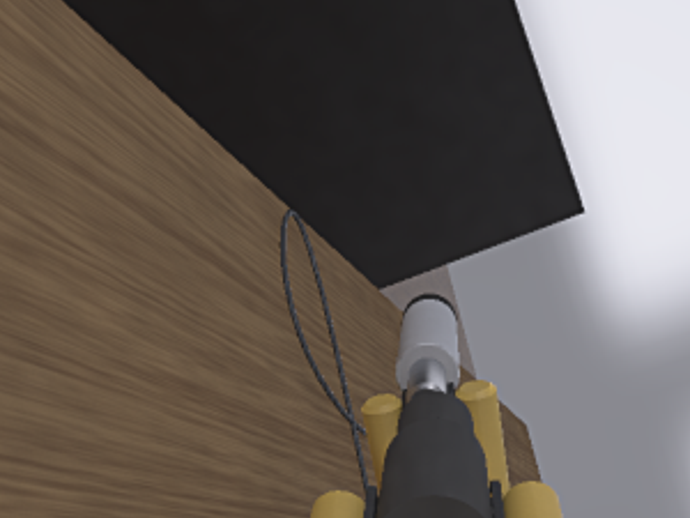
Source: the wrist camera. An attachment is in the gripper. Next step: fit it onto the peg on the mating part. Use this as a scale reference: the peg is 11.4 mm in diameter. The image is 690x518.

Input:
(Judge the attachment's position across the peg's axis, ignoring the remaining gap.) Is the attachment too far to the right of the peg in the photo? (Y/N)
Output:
Y
